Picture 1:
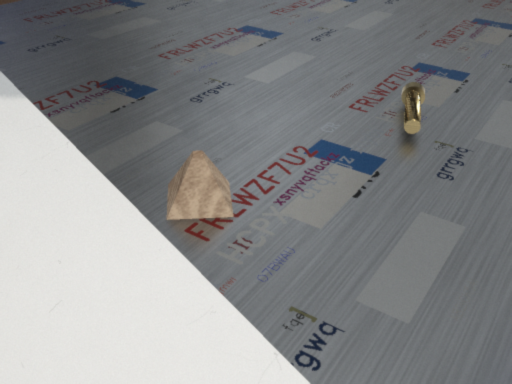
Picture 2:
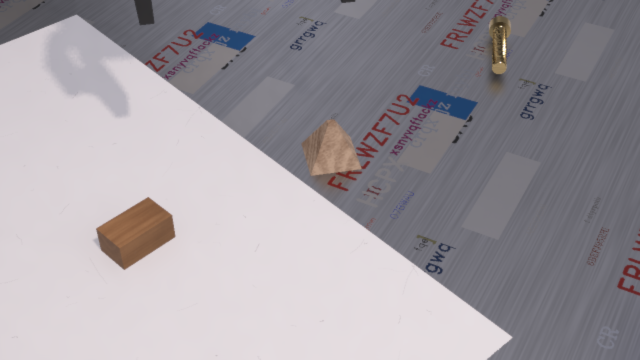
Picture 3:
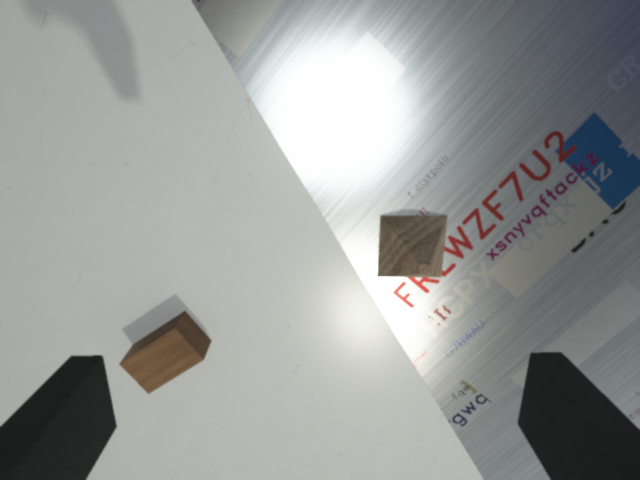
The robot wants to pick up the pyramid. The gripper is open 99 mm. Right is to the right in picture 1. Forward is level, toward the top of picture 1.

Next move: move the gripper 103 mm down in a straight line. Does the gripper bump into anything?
Yes.
